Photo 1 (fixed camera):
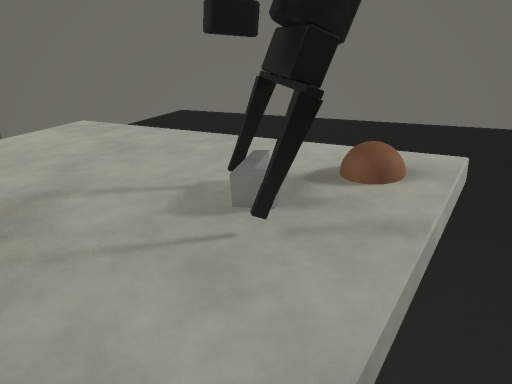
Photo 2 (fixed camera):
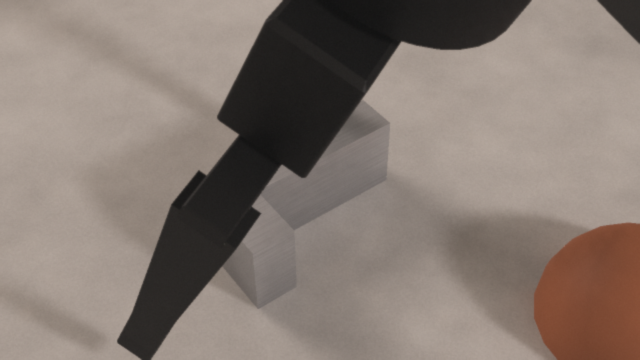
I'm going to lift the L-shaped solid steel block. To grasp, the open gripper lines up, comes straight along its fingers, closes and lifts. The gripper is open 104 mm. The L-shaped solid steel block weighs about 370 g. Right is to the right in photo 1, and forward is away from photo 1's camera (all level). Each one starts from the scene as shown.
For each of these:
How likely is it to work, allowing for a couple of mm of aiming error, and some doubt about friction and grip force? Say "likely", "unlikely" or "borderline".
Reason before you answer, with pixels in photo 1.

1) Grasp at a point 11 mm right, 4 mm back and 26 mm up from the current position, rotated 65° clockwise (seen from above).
Open fingertips: (200, 178) and (300, 149)
Their height above the table: 40 mm
Way in: clear.
Between the pads: nothing. They close 8 mm short of it.
Answer: unlikely

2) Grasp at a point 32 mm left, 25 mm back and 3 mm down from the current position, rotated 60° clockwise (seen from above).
Open fingertips: (147, 229) and (251, 188)
Their height above the table: 11 mm
Way in: a finger hits the L-shaped solid steel block at (266, 170).
Answer: unlikely
